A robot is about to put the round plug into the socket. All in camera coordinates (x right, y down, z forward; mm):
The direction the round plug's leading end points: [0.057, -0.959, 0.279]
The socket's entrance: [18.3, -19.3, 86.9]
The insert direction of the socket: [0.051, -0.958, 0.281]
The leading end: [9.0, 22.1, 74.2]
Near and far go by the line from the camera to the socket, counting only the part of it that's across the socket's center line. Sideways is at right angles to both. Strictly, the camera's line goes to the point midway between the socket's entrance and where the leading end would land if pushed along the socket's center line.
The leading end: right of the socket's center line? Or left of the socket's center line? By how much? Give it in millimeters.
left, 6.9 mm
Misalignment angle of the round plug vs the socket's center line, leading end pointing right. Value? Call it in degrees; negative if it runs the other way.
0
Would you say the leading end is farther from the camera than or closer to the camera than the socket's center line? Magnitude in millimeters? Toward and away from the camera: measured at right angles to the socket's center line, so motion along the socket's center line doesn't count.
closer, 1.6 mm
